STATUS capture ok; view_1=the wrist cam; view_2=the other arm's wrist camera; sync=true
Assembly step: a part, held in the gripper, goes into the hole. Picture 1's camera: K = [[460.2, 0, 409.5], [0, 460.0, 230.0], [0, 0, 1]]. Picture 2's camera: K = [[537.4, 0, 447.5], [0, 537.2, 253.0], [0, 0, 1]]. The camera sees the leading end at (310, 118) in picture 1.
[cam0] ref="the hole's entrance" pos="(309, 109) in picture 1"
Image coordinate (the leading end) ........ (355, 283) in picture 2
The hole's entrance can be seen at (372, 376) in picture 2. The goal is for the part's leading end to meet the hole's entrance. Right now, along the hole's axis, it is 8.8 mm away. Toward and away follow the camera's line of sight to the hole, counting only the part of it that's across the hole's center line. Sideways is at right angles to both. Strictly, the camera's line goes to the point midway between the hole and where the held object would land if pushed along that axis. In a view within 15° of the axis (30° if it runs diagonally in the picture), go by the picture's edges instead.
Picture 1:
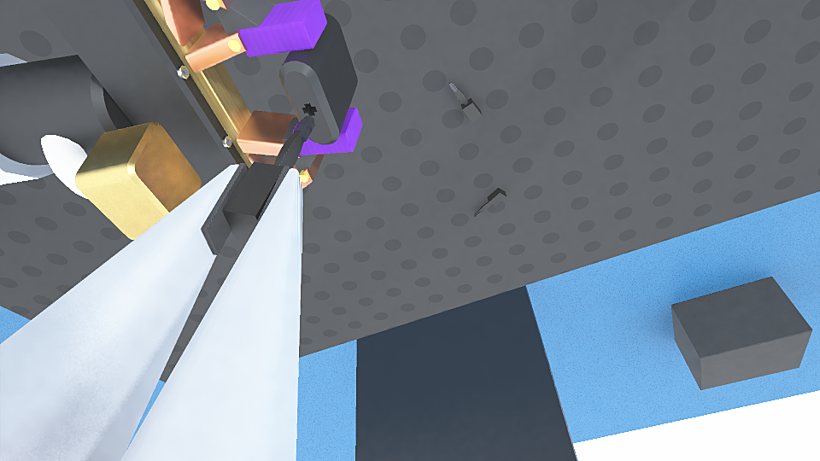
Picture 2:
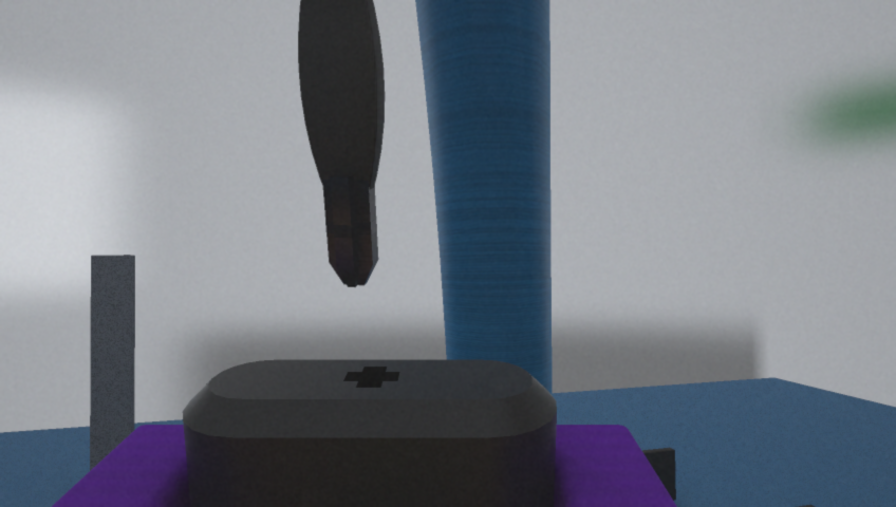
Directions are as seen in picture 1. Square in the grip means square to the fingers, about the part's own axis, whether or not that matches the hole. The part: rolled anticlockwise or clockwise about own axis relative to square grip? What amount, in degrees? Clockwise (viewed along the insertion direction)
0 degrees
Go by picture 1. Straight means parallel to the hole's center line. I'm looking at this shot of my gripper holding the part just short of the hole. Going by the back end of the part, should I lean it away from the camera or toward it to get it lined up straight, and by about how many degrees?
Toward the camera, 3°
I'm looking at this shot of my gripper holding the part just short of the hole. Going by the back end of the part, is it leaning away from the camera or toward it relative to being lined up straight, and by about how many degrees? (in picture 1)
Away from the camera, 3°
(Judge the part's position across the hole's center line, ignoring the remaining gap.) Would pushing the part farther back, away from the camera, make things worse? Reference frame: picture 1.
No
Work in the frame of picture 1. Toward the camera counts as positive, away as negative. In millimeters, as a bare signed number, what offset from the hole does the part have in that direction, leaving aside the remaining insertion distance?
4.1
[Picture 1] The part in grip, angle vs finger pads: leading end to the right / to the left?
right
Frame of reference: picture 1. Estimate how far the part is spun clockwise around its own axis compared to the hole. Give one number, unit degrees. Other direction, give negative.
11
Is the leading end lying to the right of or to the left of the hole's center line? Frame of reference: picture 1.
right
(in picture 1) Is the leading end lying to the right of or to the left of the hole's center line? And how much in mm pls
right, 1.6 mm
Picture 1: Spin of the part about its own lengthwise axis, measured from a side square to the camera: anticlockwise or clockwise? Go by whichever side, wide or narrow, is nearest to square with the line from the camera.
anticlockwise
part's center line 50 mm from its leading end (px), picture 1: (249, 221)
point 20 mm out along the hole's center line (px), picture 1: (294, 143)
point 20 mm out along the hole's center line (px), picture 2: (367, 177)
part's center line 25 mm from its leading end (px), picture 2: (338, 29)
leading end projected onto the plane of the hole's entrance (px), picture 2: (357, 362)
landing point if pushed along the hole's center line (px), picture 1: (317, 104)
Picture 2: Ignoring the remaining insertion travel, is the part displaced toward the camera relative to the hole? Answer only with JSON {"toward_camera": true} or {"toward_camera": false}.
{"toward_camera": false}
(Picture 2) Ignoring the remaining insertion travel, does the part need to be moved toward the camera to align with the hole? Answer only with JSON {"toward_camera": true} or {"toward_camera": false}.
{"toward_camera": true}
